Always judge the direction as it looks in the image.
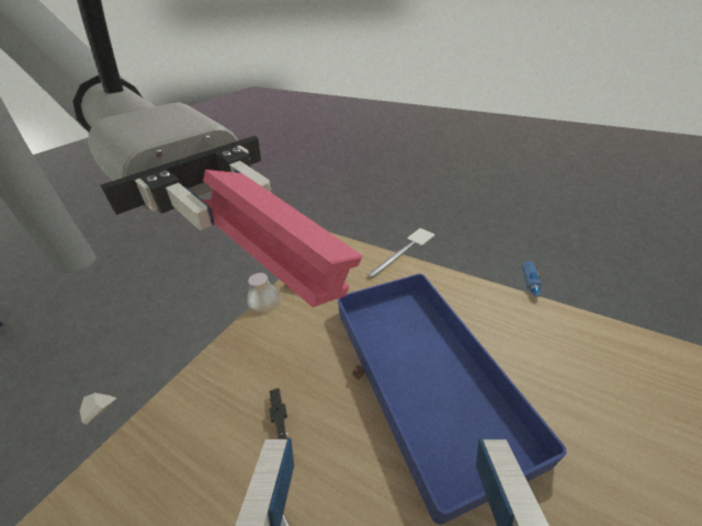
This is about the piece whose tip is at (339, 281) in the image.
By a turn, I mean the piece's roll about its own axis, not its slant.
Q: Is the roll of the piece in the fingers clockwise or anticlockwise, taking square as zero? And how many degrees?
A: Clockwise, 25°
